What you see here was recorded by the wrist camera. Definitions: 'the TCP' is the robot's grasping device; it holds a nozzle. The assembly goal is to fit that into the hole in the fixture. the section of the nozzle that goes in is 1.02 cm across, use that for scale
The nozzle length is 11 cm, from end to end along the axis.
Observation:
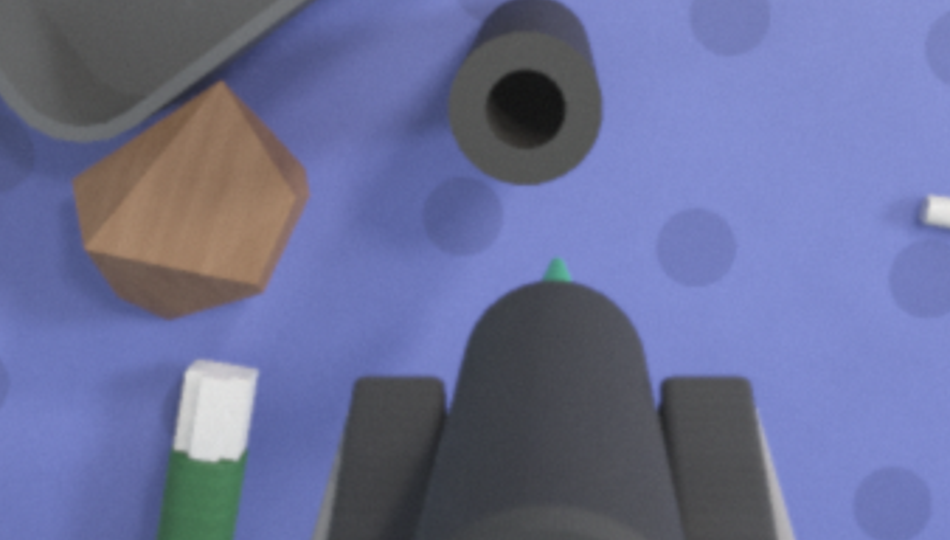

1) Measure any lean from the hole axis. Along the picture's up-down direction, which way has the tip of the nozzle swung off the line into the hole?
Downward

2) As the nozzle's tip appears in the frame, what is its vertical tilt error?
Tip tilted down

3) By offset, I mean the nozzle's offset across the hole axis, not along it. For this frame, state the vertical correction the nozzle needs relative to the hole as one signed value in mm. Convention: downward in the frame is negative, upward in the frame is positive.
+19.6 mm

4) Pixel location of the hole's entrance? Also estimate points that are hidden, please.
(525,109)

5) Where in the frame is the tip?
(556,264)

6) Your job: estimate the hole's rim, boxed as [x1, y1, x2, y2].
[485, 69, 566, 149]

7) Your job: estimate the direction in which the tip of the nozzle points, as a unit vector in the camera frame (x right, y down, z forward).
[0.01, -0.02, 1.00]

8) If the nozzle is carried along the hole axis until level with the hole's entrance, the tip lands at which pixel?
(556,248)
